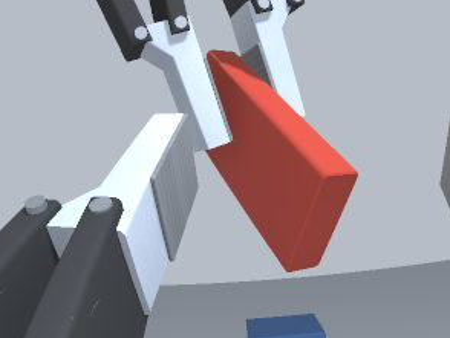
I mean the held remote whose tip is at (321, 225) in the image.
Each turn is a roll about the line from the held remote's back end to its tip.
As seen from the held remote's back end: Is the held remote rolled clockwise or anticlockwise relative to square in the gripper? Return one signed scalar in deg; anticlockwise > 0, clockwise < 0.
+20
